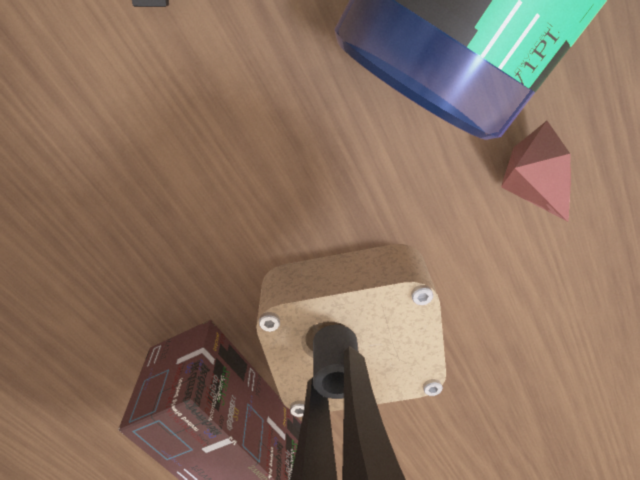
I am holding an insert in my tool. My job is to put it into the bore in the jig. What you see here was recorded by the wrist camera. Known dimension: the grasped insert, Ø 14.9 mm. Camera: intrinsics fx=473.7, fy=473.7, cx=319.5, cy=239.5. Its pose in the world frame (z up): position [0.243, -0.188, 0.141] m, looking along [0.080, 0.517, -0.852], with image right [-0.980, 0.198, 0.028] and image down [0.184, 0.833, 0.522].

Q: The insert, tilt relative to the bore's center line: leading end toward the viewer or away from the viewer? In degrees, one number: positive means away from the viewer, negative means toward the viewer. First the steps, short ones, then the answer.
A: If it were straight, the insert would be seen about 44° from end-on
It's seen about 43° from end-on
Its back end leans 44 - 43 = 1° toward the viewer, so its leading end points away from the viewer
So: 1
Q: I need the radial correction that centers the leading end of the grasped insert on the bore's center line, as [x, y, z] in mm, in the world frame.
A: [2.5, 0.7, 0.0]
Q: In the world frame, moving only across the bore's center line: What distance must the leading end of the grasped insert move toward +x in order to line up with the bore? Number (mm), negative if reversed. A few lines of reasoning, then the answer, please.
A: Move to the right ≈ -2.4 mm, along [-0.99, 0.13, 0.00]
Move away from the viewer ≈ 1.0 mm, along [0.13, 0.99, 0.00]
x: -2.4 × -0.99 + 1.0 × 0.13 = 2.5 mm
So: 2.5
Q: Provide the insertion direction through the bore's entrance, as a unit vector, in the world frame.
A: [0.00, 0.00, -1.00]
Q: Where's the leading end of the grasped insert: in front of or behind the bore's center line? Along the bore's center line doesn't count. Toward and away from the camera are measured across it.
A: In front
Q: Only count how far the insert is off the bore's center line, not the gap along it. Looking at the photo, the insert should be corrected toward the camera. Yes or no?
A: No
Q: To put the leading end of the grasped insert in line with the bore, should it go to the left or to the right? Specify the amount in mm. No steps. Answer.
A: Left, 2.4 mm
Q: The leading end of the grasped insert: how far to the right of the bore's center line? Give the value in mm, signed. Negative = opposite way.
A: 2.4
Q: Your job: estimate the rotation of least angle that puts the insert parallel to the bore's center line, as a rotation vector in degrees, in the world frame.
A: [-1, -1, 0]
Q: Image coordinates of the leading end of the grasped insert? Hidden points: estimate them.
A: (335, 341)
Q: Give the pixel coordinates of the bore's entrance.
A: (328, 341)
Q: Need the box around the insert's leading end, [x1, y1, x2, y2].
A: [313, 324, 357, 358]
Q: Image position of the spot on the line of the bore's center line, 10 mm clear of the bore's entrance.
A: (329, 363)
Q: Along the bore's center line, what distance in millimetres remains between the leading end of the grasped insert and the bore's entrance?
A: 1.3 mm
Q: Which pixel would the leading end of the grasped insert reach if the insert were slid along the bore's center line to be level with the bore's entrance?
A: (335, 339)
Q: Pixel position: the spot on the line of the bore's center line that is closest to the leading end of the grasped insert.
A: (328, 344)
